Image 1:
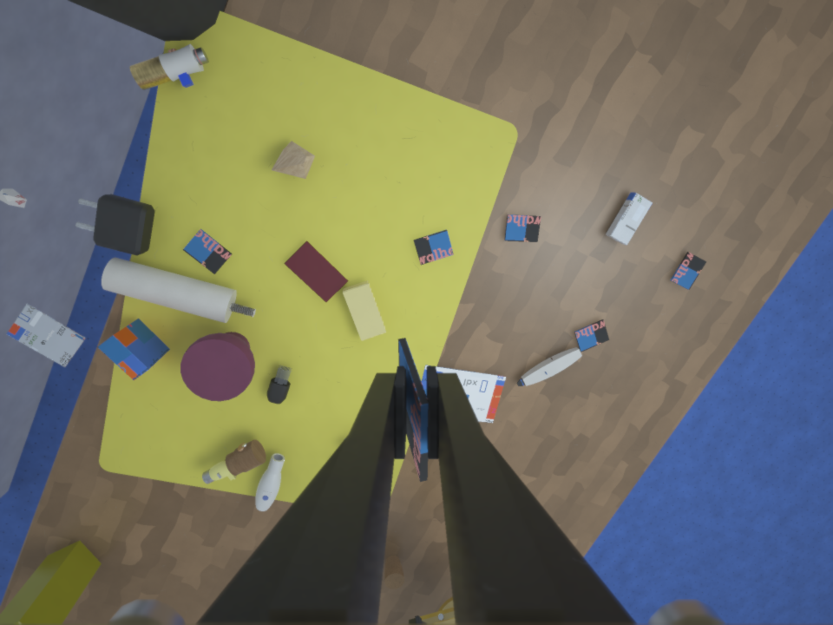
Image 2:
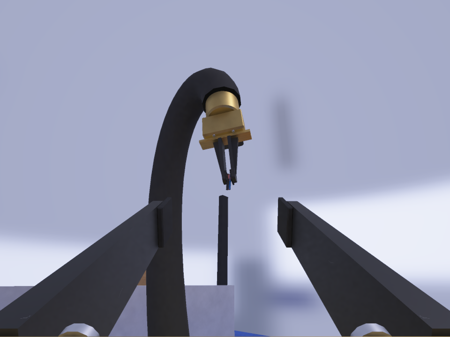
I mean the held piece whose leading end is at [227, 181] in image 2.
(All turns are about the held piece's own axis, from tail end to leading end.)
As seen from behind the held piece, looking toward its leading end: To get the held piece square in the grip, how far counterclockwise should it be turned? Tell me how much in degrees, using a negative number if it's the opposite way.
-14.5
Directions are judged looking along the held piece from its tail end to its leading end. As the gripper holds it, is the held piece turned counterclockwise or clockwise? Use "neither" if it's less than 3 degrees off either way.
Counterclockwise
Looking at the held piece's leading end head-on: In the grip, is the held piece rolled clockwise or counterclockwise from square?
Clockwise
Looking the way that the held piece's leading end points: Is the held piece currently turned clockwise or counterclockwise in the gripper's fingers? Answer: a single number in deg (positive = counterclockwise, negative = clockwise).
14.5
